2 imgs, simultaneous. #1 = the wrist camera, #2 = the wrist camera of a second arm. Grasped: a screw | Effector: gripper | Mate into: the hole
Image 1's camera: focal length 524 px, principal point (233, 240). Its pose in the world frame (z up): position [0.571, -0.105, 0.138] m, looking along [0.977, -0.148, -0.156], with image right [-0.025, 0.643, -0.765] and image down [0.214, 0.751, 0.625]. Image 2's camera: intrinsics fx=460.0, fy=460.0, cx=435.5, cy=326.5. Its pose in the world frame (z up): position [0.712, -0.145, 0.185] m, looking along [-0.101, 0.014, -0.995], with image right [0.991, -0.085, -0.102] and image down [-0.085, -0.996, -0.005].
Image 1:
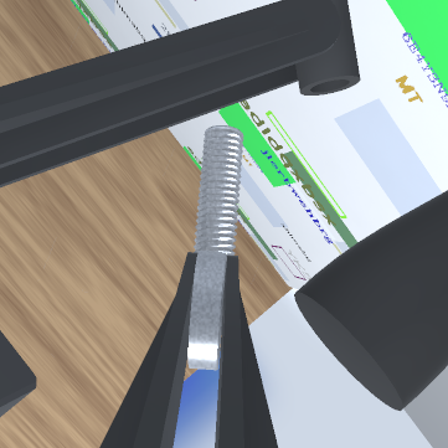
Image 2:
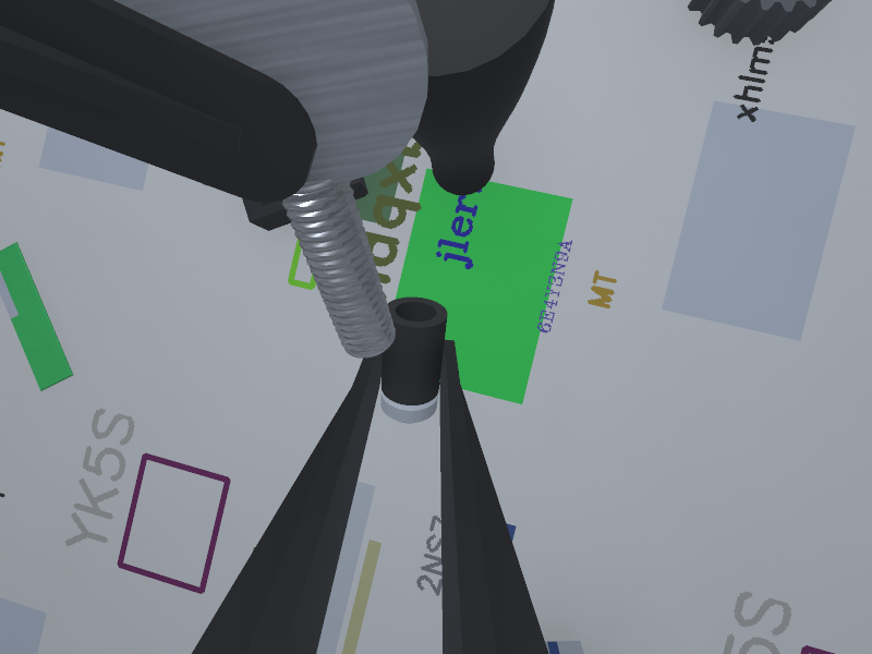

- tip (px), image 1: (224, 133)
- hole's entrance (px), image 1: (329, 86)
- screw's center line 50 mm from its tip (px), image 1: (206, 339)
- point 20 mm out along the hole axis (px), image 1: (342, 161)
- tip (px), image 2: (369, 339)
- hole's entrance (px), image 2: (415, 311)
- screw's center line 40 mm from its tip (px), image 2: (286, 110)
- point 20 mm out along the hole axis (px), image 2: (421, 233)
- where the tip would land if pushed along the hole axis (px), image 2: (369, 381)
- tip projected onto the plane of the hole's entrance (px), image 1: (218, 95)
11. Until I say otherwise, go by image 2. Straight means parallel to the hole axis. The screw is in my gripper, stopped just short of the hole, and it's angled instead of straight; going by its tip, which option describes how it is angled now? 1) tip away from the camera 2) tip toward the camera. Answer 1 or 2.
1
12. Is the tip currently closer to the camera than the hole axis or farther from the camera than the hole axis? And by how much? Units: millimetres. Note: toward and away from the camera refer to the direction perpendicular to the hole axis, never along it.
closer, 29.2 mm
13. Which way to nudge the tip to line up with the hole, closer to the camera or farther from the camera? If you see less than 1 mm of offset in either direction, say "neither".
farther
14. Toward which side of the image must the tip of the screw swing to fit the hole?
Left
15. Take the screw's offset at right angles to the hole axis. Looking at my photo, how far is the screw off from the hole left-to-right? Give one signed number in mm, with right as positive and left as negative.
-9.3 mm
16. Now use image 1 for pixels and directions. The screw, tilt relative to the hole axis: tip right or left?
right
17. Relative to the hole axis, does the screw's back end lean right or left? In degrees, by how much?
left, 11°
